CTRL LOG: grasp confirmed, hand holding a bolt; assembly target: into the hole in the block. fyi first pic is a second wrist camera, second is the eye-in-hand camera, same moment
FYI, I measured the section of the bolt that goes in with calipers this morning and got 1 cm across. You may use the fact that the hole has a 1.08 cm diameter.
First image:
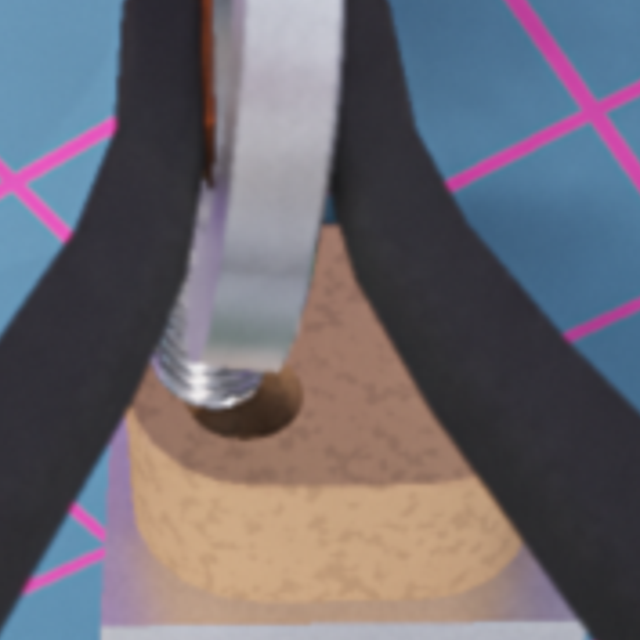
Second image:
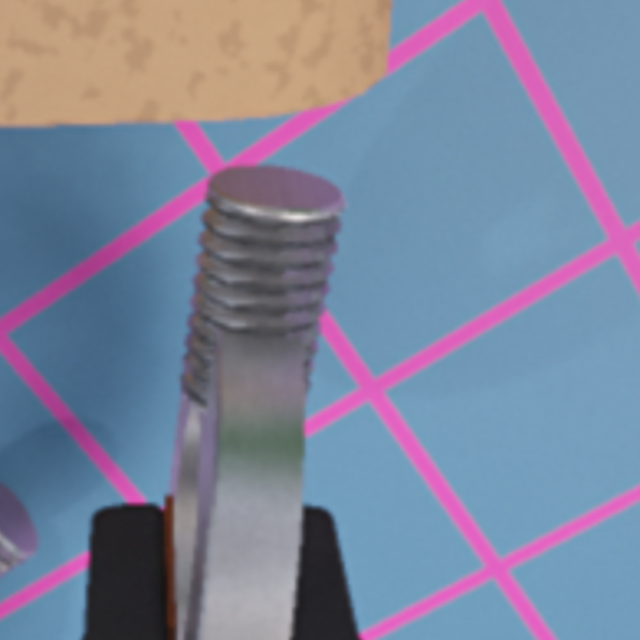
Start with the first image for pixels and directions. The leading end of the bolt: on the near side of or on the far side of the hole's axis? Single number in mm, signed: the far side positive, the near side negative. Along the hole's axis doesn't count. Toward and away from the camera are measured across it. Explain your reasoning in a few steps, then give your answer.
The first image: tip at [208, 365], hole at [244, 394]
The second image: tip at [276, 186], hole at [228, 74]
Let g be the gap along the axis, d the offset away from the first image's camera, and s the offset to the right in the first image
s ≈ -3.2 mm
In the first image it looks 2.3 mm out along the axis: 0.68 g + 0.73 d + 0.01 s = 2.3
In the second image it looks 7.3 mm out along the axis: 0.97 g - 0.25 d + 0.02 s = 7.3
Solving: g = 6.8 mm, d = -3.1 mm
=> -3.1

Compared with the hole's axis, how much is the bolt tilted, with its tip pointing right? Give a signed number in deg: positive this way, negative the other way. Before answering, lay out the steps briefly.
Tip at [208, 365]
30 mm back along its center line: [253, 85]
If it were straight, that would be at [201, 83]
The difference has a component of 51.5 px right
At about 13.27 px/mm, that's 51.5 / 13.27 = 3.9 mm
Its back end leans asin(3.9 / 30) = 7° that way, so its tip points left
=> -7

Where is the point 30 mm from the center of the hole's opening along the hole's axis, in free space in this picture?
[243, 130]

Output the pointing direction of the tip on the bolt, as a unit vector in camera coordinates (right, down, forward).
[-0.10, 0.83, 0.55]

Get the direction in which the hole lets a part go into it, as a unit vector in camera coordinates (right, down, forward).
[0.03, 0.83, 0.55]

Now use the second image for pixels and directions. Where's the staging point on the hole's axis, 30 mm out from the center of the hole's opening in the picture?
[225, 455]

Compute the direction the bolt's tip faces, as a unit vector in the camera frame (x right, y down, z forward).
[0.10, -0.83, -0.55]

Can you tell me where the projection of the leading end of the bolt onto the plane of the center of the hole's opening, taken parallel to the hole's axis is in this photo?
[279, 85]

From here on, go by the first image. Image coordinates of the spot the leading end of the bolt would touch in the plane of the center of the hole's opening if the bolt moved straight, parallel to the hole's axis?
[209, 420]

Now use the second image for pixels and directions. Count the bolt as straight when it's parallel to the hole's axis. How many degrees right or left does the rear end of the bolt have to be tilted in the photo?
7° right.

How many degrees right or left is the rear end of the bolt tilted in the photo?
7° left.
